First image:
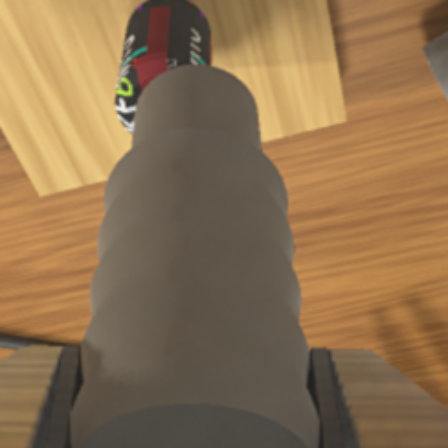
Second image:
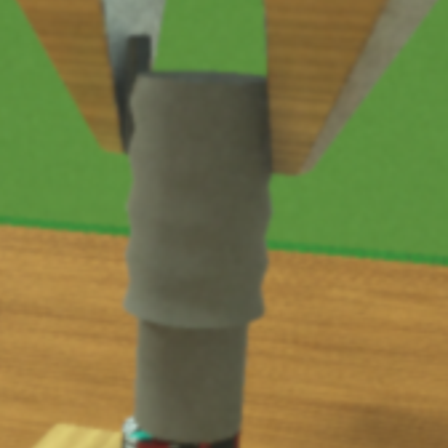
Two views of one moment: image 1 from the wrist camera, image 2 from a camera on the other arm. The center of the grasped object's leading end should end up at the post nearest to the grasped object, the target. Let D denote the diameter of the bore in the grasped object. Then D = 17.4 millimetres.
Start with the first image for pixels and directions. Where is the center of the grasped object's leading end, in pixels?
(196, 119)
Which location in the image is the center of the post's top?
(163, 110)
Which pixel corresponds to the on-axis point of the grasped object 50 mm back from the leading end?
(195, 346)
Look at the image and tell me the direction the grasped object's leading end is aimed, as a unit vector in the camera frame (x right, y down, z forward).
[0.01, -0.70, 0.71]
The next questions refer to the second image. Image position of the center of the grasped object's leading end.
(187, 422)
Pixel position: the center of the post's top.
(165, 419)
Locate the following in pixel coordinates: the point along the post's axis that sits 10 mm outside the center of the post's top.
(167, 372)
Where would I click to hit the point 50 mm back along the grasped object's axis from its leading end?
(201, 171)
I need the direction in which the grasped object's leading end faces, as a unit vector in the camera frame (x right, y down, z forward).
[-0.03, 0.96, 0.29]
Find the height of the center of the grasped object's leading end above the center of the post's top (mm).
1.1 mm
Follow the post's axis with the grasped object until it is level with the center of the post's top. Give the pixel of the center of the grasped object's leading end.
(187, 427)
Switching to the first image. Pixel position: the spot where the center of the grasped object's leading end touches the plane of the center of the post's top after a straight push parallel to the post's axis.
(196, 116)
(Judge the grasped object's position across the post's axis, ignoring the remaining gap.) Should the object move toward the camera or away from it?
toward
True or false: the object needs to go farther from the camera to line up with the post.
False
